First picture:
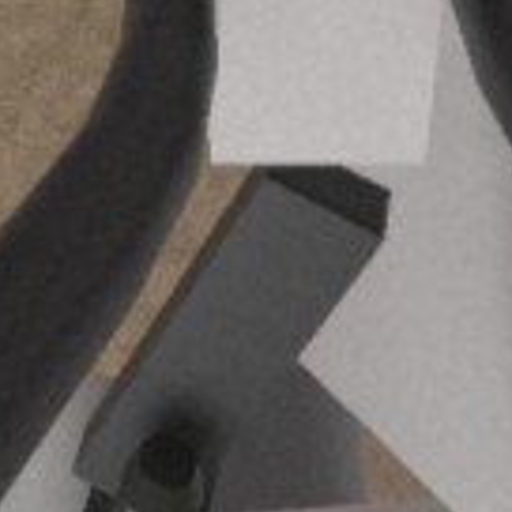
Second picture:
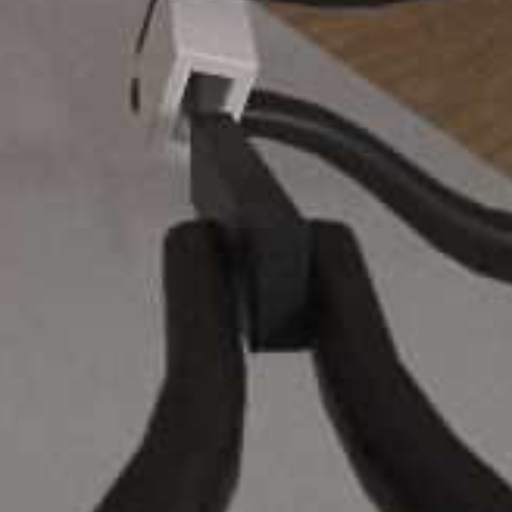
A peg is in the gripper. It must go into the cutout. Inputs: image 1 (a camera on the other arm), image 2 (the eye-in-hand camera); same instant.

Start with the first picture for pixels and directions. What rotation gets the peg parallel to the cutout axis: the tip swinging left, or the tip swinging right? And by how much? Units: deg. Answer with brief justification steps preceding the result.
Tip at (332, 180)
30 mm back along its center line: (172, 411)
If it were straight, that would be at (314, 448)
The difference has a component of 143.8 px left
At about 12.7 px/mm, that's 143.8 / 12.7 = 11.3 mm
Its back end leans asin(11.3 / 30) = 22° that way, so its tip points right
Final answer: 22° left
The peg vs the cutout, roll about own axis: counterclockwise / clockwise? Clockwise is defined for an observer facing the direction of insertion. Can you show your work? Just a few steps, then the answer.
Across its tip, its midline runs from (279, 152) to (385, 207)
Matched to the cutout, that would run from (278, 164) to (385, 195)
So it's rolled about 14° counterclockwise
Final answer: counterclockwise
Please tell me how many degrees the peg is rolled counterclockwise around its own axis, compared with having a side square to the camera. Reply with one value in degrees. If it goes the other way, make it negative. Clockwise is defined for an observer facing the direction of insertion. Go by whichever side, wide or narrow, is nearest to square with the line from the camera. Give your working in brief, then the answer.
Across its tip, its midline runs from (279, 152) to (385, 207)
Square to the camera, that would run from (285, 139) to (380, 221)
So it's rolled about 19° clockwise
Final answer: -19
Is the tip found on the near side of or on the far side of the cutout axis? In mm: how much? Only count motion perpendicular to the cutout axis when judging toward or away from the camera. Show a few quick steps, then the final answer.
The first picture: tip at (332, 180), cutout at (311, 111)
The second picture: tip at (209, 154), cutout at (199, 112)
Let g be the gap along the axis, d the offset away from the first picture's camera, and s the offset to the right in the first picture
s ≈ 1.7 mm
In the first picture it looks 4.3 mm out along the axis: 0.68 g - 0.74 d + 0.01 s = 4.3
In the second picture it looks 0.6 mm across the axis (right is positive): -0.97 d - 0.23 s = 0.6
Solving: g = 5.2 mm, d = -1.0 mm
Final answer: 1.0 mm to the near side
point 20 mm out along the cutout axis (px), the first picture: (300, 305)
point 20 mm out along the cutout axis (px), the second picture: (213, 233)
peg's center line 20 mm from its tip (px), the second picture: (238, 209)
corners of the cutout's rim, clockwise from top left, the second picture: (190, 72), (231, 81), (206, 151), (167, 143)
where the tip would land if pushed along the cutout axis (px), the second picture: (206, 126)
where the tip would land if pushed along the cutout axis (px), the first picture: (335, 126)
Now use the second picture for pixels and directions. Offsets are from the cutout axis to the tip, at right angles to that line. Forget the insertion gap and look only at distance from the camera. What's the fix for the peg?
Move it toward the camera.
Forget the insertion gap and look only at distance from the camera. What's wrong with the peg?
Too far from the camera.
